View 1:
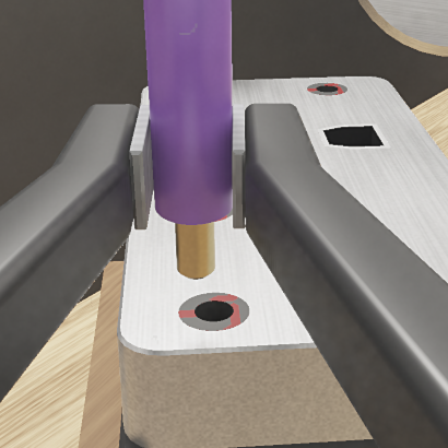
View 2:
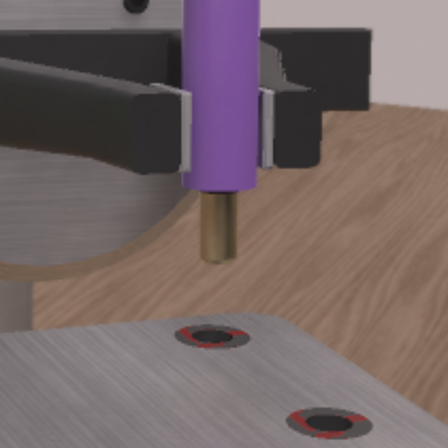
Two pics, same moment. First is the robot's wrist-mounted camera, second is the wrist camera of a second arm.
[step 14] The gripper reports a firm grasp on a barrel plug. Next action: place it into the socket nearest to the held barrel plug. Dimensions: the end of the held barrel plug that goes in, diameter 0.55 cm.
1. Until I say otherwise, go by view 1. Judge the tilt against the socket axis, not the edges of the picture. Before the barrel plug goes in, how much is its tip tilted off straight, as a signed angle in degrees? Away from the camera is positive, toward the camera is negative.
+5°
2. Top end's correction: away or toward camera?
away
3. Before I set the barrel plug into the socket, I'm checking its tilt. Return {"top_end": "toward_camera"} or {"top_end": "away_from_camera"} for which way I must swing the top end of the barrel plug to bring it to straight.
{"top_end": "away_from_camera"}
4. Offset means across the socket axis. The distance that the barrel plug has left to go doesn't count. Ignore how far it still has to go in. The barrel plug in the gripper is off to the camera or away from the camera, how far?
To the camera, 4.7 mm.
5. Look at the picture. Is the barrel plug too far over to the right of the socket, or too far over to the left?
left
